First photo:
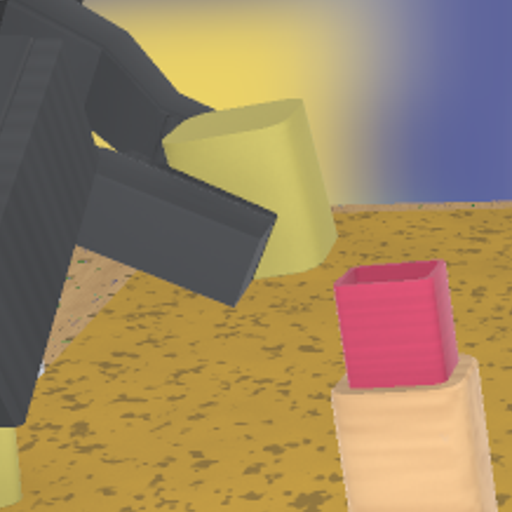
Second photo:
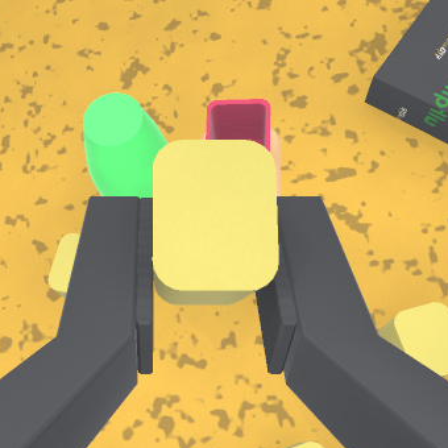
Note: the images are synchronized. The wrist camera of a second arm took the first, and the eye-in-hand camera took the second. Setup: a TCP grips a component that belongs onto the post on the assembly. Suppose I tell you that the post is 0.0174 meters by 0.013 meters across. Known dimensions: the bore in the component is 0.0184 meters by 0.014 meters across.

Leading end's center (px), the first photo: [271, 258]
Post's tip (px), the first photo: [390, 272]
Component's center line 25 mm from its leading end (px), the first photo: [235, 126]
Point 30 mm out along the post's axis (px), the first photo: [364, 97]
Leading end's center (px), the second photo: [201, 246]
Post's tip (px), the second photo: [237, 138]
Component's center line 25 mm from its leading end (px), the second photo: [214, 215]
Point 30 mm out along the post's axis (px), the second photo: [234, 55]
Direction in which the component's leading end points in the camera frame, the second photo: [0.00, 0.15, 0.99]
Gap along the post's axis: 2.6 mm
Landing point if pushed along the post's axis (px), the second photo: [202, 249]
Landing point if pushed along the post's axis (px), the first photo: [274, 272]
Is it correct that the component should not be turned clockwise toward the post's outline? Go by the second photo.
No
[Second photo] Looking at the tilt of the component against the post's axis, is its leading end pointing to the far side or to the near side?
Far side
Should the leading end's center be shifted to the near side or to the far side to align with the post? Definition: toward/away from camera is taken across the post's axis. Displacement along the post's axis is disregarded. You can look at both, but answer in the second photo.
Far side
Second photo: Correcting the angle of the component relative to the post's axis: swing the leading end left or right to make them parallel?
Right
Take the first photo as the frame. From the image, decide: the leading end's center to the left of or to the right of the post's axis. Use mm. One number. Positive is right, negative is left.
-19.9
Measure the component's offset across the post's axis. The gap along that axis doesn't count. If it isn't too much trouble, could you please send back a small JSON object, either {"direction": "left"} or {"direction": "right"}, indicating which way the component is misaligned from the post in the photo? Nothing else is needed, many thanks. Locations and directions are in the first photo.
{"direction": "left"}
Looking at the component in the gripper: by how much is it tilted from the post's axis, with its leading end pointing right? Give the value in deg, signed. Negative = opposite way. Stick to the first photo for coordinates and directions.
+5
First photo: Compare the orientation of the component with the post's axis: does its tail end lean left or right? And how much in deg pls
Left, 5 degrees
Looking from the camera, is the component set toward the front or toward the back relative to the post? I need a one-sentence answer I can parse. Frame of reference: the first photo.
It is set toward the back.
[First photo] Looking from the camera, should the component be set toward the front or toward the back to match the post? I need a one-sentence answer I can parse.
It should be set toward the front.
